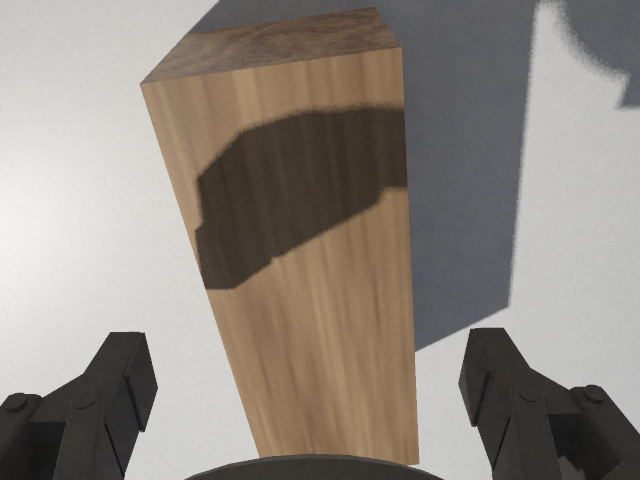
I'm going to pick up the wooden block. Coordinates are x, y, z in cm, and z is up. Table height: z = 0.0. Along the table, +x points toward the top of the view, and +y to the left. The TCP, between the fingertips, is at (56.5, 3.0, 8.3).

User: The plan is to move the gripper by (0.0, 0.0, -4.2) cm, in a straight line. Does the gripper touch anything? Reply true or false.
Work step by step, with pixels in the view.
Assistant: Path of the gripper's tip: (308, 358) to (308, 270)
Height above the table: 8.3 cm to 4.1 cm
Nothing is in the way.
Answer: false

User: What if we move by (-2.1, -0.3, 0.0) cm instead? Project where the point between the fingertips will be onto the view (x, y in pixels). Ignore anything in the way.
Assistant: (320, 408)

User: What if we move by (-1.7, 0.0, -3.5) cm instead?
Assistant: (308, 320)
